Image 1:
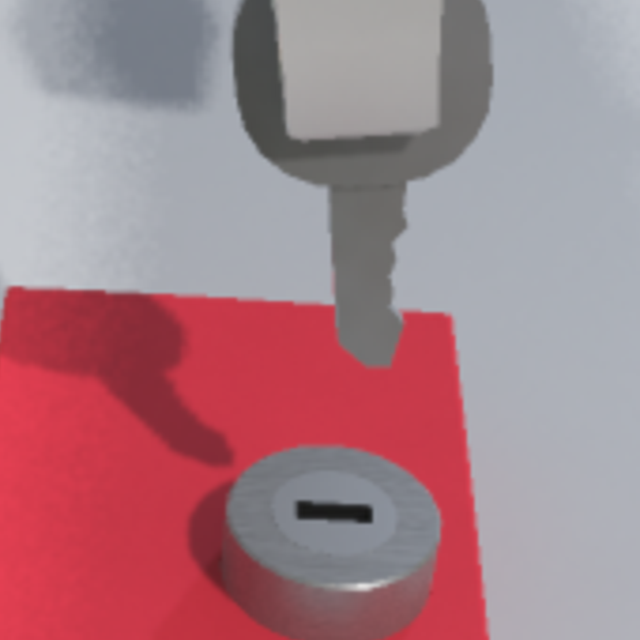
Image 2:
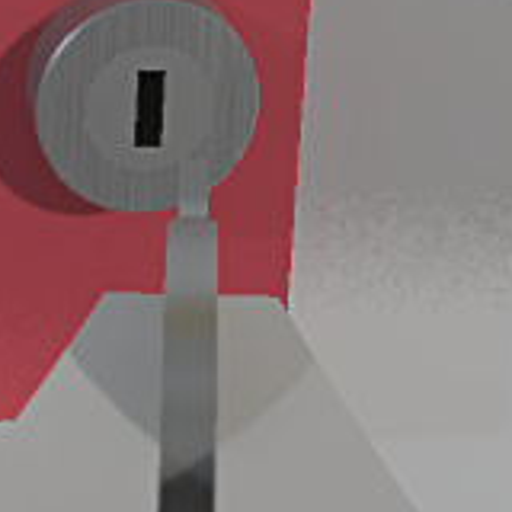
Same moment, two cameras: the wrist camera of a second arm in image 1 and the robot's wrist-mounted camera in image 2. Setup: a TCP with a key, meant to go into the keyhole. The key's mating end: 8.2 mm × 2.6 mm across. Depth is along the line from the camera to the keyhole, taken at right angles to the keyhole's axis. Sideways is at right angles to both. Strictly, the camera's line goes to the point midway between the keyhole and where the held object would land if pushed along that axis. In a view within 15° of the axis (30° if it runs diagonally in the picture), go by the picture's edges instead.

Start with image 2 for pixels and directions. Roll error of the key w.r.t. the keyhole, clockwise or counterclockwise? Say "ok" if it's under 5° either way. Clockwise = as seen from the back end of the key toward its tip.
ok
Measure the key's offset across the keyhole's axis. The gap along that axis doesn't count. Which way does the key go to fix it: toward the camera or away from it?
Away from the camera, 2.0 mm.
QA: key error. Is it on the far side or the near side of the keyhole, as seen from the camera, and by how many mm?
Near side, 2.0 mm
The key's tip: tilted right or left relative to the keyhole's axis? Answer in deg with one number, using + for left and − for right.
-14.6
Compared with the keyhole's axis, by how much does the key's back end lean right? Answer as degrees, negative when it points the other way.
-14.6
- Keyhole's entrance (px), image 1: (334, 512)
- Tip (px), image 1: (377, 361)
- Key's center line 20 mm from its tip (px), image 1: (368, 184)
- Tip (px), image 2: (194, 169)
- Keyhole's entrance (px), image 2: (149, 108)
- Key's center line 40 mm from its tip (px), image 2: (187, 484)
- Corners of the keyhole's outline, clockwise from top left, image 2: (137, 70), (165, 69), (161, 146), (133, 147)
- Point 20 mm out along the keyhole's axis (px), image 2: (187, 185)
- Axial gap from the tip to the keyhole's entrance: 21.7 mm
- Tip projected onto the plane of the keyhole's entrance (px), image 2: (152, 87)
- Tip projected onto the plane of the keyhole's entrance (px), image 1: (355, 514)
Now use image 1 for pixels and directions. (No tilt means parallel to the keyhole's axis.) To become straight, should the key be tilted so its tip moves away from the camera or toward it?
It should be tilted so its tip moves away from the camera.
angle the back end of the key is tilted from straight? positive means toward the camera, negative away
-11.1°
